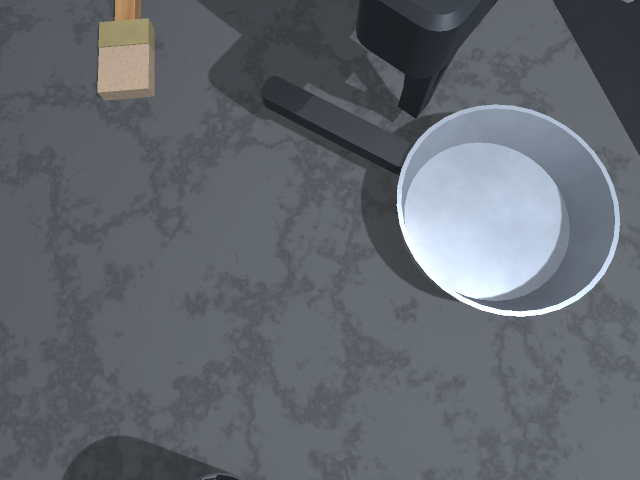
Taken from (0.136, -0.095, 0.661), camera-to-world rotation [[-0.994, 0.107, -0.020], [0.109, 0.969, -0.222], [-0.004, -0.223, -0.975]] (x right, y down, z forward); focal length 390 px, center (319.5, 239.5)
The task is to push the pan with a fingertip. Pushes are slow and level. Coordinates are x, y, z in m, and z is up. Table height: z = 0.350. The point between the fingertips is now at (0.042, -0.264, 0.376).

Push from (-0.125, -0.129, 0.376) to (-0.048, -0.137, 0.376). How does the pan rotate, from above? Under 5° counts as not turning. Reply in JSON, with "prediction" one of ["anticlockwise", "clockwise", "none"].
{"prediction": "clockwise"}
